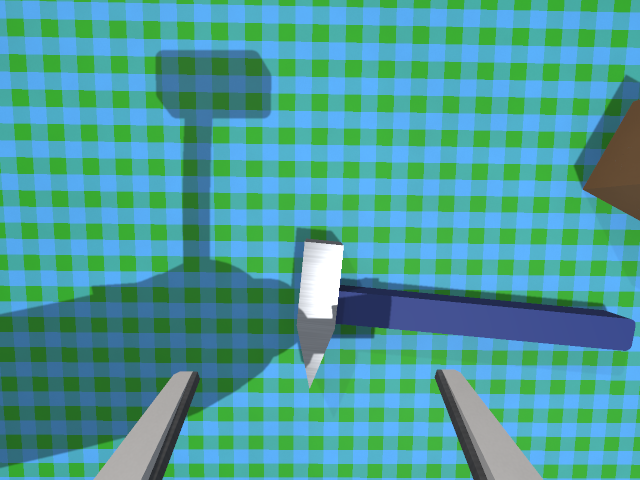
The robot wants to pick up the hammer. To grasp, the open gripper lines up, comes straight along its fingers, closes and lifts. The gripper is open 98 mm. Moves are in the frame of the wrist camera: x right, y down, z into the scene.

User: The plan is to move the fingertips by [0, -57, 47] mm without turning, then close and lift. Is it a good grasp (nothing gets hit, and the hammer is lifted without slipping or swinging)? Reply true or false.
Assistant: false

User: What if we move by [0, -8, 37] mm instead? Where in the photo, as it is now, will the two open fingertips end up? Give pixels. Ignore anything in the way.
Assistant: [227, 328] and [408, 327]

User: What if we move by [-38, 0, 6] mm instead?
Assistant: [117, 368] and [343, 366]

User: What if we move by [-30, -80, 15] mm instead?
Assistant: [147, 186] and [358, 186]

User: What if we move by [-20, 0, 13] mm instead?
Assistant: [167, 362] and [381, 360]

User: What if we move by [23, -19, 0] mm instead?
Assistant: [255, 329] and [490, 327]

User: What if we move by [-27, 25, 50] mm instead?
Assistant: [187, 378] and [355, 377]
